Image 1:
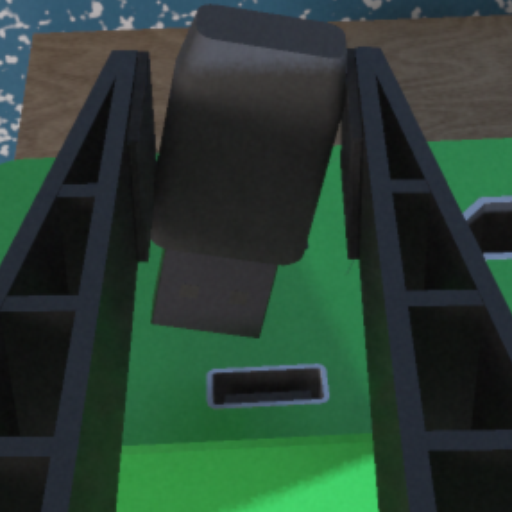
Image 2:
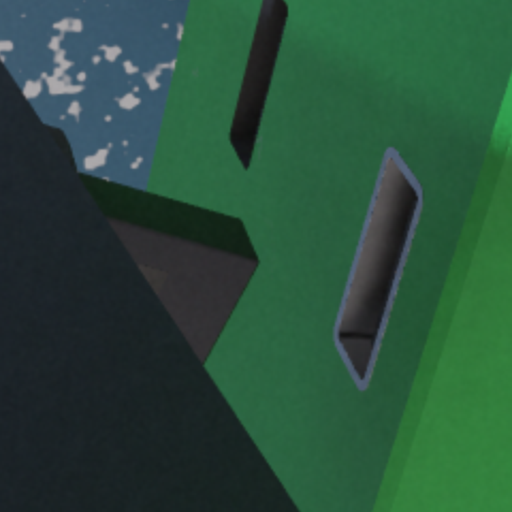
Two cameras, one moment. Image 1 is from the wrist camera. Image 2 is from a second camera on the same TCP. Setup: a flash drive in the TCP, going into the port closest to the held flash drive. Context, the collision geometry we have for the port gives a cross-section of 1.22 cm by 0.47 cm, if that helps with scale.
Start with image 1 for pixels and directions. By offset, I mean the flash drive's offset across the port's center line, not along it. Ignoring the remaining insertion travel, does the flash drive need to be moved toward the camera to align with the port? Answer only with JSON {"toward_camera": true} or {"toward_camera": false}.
{"toward_camera": true}
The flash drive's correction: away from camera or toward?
Toward the camera.
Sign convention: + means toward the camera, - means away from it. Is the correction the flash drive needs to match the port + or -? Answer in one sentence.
The correction is +.
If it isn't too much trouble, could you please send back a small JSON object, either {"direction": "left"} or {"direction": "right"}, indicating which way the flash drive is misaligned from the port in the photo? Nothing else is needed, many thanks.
{"direction": "left"}
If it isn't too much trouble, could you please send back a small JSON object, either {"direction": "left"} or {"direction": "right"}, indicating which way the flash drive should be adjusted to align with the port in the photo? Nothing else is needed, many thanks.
{"direction": "right"}
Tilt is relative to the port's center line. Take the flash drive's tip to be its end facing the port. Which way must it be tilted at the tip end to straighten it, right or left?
right
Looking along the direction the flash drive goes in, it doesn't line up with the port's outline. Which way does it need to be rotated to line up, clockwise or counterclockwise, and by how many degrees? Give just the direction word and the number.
counterclockwise 3
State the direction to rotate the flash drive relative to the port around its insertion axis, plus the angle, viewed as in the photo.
counterclockwise, 3°
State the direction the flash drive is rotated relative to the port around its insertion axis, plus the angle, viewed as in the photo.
clockwise, 3°
